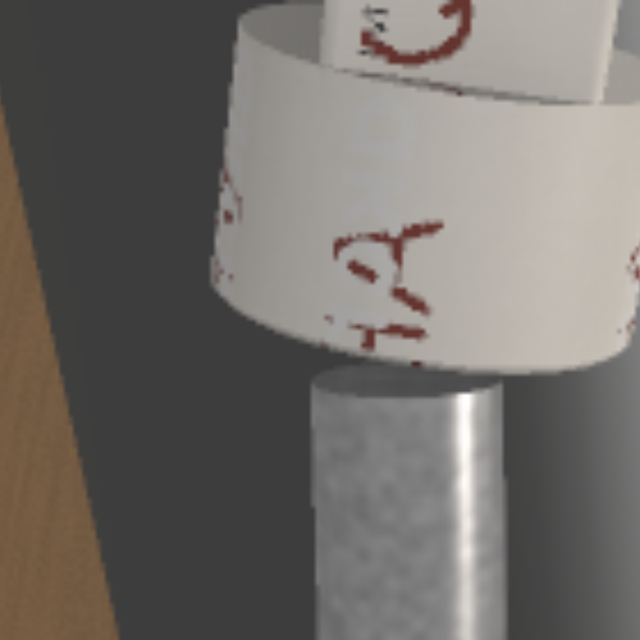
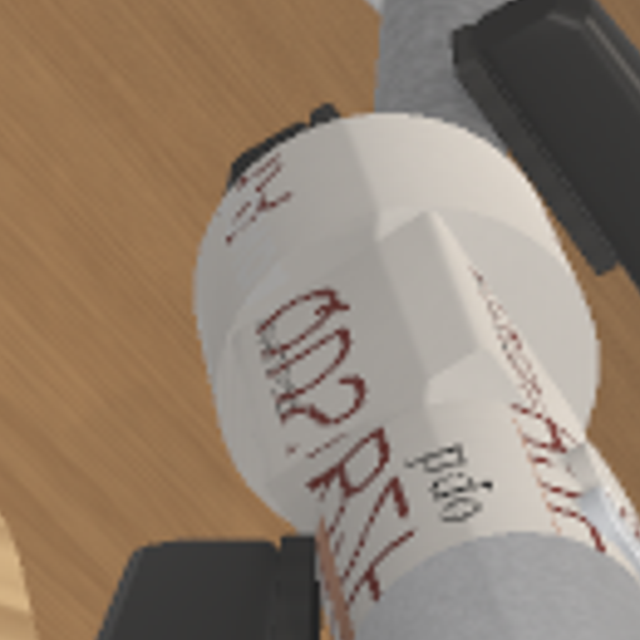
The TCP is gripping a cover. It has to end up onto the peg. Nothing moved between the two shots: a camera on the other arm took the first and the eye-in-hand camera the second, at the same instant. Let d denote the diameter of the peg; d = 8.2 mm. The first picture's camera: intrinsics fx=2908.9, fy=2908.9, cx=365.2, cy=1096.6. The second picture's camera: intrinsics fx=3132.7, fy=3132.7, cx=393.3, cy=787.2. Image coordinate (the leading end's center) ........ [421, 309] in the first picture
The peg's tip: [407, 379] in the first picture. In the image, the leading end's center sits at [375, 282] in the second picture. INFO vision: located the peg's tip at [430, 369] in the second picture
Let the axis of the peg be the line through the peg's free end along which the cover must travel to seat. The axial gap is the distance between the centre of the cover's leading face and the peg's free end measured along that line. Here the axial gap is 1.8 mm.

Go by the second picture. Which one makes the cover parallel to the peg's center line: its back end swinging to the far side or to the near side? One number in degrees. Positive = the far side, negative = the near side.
+1

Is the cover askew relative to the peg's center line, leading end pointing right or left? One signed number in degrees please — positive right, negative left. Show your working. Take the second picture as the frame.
Leading end at [375, 282]
30 mm back along its center line: [478, 591]
If it were straight, that would be at [352, 597]
The difference has a component of 125.3 px right
At about 23.09 px/mm, that's 125.3 / 23.09 = 5.4 mm
Its back end leans asin(5.4 / 30) = 10° that way, so its leading end points left
Final answer: -10

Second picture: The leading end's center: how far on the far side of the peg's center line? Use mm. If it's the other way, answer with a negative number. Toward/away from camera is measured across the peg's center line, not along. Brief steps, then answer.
The second picture: leading end at [375, 282], peg at [430, 369]
The first picture: leading end at [421, 309], peg at [407, 379]
Let g be the gap along the axis, d the offset away from the second picture's camera, and s the offset to the right in the second picture
s ≈ -3.1 mm
In the second picture it looks -4.3 mm out along the axis: 0.47 g + 0.88 d + 0.02 s = -4.3
In the first picture it looks 3.0 mm out along the axis: 0.98 g - 0.15 d - 0.1 s = 3.0
Solving: g = 1.9 mm, d = -5.8 mm
Final answer: -5.8

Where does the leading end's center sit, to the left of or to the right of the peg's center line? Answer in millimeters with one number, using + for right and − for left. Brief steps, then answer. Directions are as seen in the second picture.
Leading end at [375, 282], peg at [430, 369]
Gap along the axis ≈ 1.8 mm
Pushed straight on, it lands at [376, 266]
Its miss has a component of 60.2 px left
Scale that way ≈ 19.22 px/mm
Offset = 60.2 / 19.22 = 3.1 mm
Final answer: -3.1
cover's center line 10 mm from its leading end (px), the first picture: [454, 75]
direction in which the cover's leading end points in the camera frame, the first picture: [-0.13, 0.86, 0.50]
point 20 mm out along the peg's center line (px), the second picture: [423, 570]
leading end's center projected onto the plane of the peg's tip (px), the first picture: [421, 350]

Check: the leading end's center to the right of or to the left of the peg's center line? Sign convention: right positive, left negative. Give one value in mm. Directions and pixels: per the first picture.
+0.7

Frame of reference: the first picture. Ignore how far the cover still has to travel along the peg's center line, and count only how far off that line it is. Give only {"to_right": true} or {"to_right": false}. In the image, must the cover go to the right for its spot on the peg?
{"to_right": false}
